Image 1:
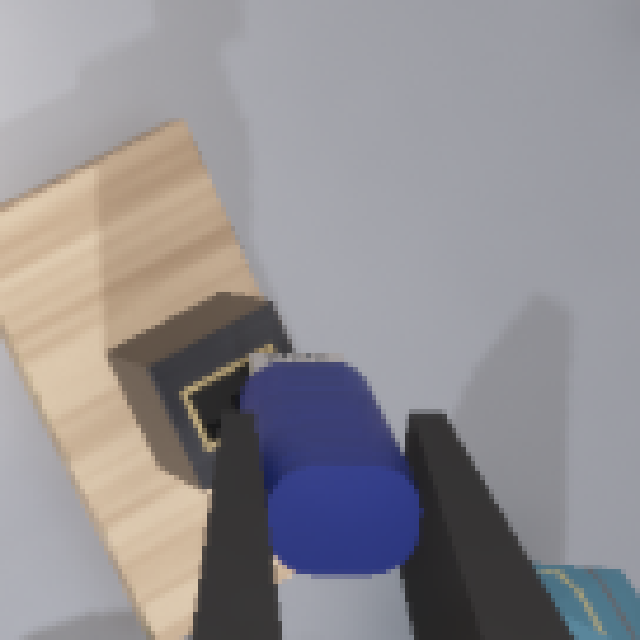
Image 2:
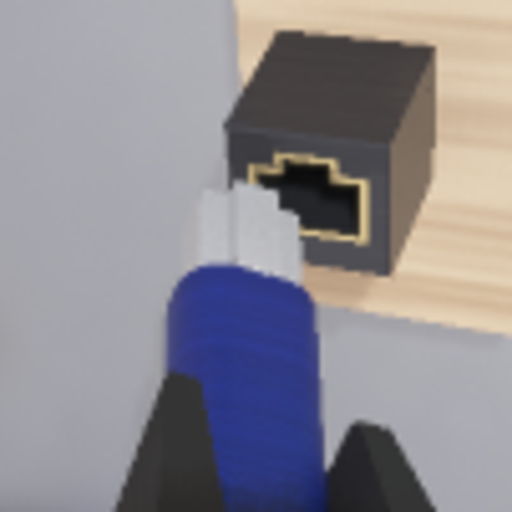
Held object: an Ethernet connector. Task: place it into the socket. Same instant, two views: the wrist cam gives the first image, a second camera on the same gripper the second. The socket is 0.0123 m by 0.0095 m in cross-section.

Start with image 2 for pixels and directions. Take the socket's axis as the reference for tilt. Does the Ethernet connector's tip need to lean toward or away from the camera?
It needs to lean toward the camera.

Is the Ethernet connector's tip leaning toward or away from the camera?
It's leaning away from the camera.

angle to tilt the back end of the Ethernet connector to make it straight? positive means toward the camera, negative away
-8°

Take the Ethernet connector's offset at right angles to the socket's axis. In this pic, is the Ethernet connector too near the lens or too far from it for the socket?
Too far

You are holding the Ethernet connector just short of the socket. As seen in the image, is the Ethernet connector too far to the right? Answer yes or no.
No

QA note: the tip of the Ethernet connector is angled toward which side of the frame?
Left

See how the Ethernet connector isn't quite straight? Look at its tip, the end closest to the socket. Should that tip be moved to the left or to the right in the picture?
Right

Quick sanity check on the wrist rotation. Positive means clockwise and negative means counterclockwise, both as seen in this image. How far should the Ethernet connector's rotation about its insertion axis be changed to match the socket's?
-24°

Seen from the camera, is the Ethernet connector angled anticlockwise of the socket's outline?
No
